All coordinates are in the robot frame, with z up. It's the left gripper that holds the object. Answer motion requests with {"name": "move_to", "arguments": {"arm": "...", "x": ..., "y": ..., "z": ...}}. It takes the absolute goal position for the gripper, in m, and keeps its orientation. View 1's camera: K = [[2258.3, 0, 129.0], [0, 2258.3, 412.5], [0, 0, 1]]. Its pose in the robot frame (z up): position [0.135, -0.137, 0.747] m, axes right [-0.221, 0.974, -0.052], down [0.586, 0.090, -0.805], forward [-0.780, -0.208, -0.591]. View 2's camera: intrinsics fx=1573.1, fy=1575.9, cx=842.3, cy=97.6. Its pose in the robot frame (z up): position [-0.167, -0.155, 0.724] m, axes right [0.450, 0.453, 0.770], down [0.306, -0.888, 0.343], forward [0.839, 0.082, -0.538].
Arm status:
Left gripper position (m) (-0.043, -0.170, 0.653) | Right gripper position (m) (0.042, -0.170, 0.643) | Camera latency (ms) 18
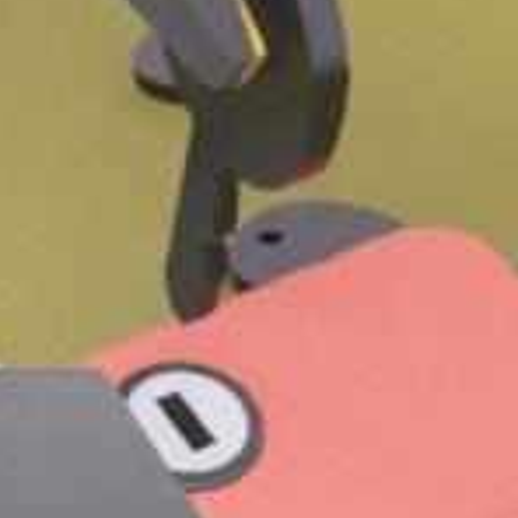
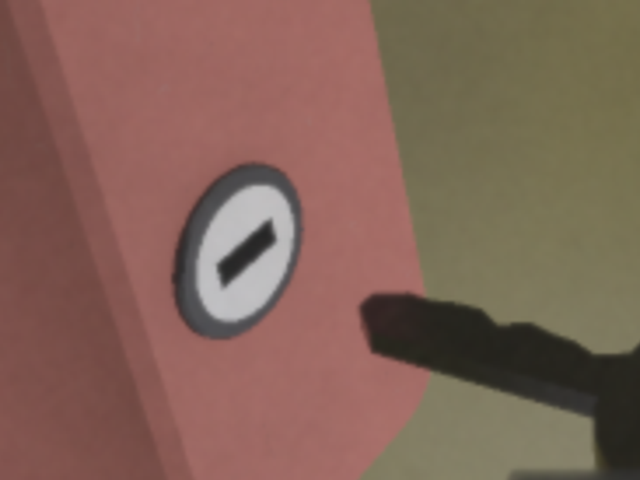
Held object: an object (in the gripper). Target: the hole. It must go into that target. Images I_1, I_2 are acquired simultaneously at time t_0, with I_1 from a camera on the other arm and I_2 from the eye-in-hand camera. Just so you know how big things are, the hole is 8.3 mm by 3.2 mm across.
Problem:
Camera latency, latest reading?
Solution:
18 ms
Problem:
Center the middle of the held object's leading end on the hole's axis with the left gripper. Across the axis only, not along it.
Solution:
{"name": "move_to", "arguments": {"arm": "left", "x": -0.042, "y": -0.168, "z": 0.652}}
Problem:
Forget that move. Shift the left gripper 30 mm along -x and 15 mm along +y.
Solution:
{"name": "move_to", "arguments": {"arm": "left", "x": -0.073, "y": -0.155, "z": 0.653}}
